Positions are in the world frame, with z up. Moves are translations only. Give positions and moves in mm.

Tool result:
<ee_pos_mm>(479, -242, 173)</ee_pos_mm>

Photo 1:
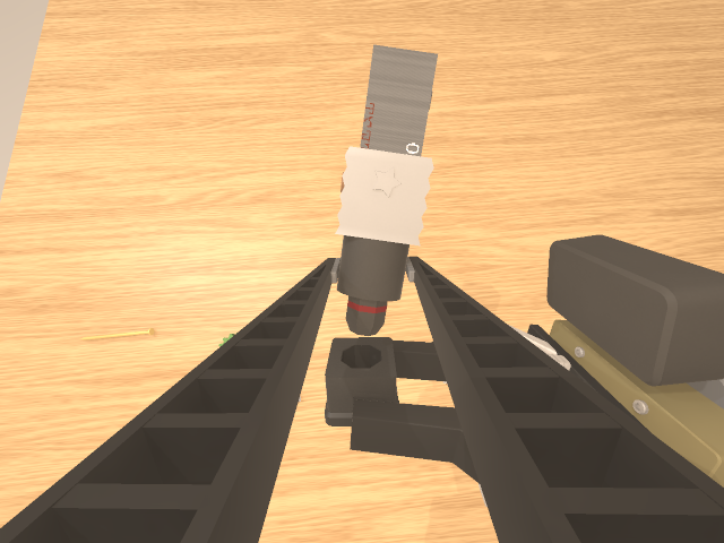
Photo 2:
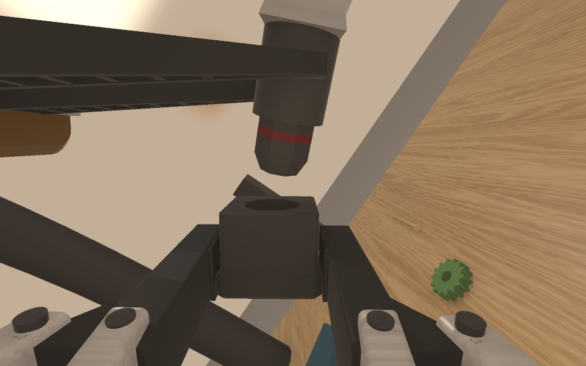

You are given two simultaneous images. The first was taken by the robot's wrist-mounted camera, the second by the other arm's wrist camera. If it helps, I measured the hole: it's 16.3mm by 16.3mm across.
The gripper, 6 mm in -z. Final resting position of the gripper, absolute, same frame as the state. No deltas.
(479, -242, 167)
